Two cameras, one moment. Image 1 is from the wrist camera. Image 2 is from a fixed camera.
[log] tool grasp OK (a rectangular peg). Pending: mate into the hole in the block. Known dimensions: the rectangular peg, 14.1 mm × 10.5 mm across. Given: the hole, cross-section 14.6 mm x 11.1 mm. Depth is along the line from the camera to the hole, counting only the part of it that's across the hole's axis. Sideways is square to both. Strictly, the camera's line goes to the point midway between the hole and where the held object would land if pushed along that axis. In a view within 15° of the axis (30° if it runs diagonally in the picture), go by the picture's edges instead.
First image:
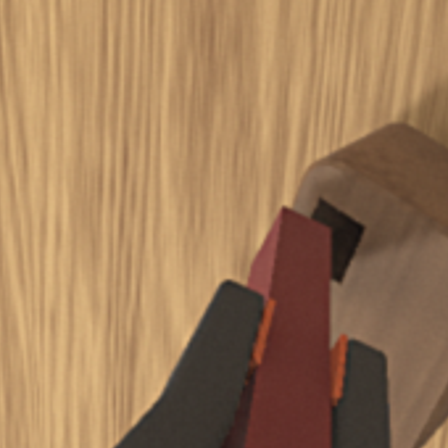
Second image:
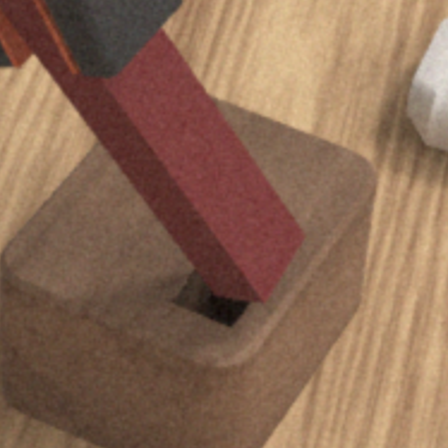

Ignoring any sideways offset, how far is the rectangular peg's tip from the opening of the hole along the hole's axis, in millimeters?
5 mm
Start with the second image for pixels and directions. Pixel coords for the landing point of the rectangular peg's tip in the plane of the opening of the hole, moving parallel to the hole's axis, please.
(258, 288)
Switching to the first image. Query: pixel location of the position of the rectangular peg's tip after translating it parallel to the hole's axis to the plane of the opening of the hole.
(304, 237)
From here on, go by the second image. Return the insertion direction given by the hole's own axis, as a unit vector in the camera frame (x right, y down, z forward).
[-0.12, 0.72, 0.69]
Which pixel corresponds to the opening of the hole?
(222, 286)
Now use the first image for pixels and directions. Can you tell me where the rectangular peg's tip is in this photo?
(290, 246)
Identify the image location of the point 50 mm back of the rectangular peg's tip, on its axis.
(278, 351)
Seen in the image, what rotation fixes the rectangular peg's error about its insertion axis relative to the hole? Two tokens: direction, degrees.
anticlockwise 4
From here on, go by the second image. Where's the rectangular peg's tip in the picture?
(260, 265)
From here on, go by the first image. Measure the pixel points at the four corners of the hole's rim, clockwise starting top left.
(319, 198), (365, 227), (340, 284), (296, 255)
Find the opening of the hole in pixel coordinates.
(330, 242)
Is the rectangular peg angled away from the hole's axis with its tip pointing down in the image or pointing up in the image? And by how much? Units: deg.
up, 15°
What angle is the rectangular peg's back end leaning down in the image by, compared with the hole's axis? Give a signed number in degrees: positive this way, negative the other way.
+15
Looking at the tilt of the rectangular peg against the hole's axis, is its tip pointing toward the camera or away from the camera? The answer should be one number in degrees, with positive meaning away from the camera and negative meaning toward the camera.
+26
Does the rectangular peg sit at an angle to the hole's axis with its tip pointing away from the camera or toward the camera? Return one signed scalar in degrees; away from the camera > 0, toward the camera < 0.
+26
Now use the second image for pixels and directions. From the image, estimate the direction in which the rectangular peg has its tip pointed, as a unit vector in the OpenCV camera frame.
[0.39, 0.63, 0.67]
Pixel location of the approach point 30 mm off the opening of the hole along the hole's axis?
(232, 151)
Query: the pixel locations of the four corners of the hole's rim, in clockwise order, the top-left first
(213, 247), (273, 271), (231, 326), (170, 301)
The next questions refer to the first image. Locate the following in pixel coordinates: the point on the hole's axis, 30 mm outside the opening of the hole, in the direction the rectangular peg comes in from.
(245, 297)
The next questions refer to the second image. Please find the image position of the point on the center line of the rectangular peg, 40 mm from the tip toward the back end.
(143, 102)
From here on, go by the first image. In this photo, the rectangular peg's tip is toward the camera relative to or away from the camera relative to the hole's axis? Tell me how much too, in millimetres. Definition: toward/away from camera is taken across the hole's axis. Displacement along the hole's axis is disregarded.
away, 5 mm
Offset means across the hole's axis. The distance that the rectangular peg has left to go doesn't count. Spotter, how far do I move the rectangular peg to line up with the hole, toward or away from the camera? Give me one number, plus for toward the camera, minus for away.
+5 mm
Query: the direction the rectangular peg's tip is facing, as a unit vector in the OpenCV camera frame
[-0.06, -0.36, 0.93]
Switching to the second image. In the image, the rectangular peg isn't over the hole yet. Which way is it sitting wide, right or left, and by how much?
Right, 6 mm
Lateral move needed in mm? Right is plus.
-6 mm
